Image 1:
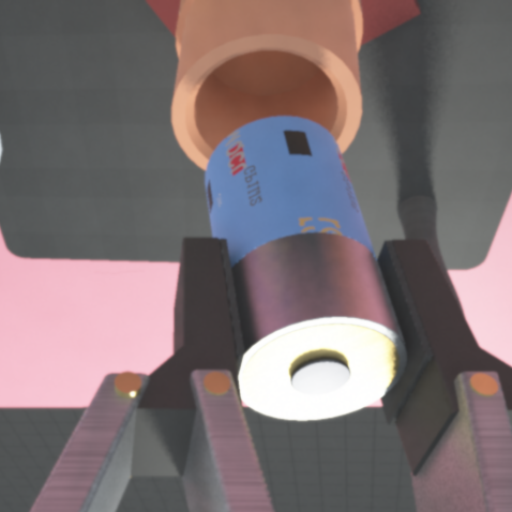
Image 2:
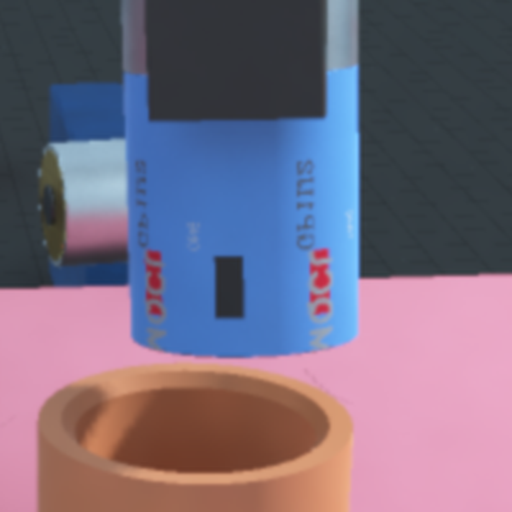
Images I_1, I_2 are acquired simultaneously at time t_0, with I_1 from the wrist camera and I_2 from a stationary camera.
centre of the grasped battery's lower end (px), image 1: [272, 171]
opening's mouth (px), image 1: [264, 117]
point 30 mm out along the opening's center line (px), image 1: [261, 202]
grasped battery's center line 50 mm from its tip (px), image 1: [309, 329]
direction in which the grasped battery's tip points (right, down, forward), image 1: [-0.01, -0.75, 0.66]
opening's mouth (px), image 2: [195, 419]
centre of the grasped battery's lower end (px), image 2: [244, 336]
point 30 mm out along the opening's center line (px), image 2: [200, 223]
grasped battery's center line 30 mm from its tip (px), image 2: [240, 129]
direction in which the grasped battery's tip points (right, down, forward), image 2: [0.03, 0.98, 0.21]
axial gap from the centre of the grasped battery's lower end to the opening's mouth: 12.2 mm
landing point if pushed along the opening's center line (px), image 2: [241, 413]
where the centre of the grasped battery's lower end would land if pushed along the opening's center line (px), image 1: [272, 139]

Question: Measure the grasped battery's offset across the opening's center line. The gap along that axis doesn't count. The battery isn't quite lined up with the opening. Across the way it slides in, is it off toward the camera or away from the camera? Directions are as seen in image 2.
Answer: away

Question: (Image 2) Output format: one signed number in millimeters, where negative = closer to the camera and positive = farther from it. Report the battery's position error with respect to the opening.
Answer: 2.8

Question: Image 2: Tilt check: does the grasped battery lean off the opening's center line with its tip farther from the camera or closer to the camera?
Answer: closer

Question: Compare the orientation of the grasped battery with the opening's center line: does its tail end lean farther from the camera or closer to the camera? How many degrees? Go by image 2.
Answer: farther, 9 degrees

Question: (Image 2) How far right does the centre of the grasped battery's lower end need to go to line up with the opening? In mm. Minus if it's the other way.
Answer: -6.8

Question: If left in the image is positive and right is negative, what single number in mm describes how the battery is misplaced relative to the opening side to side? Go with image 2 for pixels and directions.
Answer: -6.8 mm
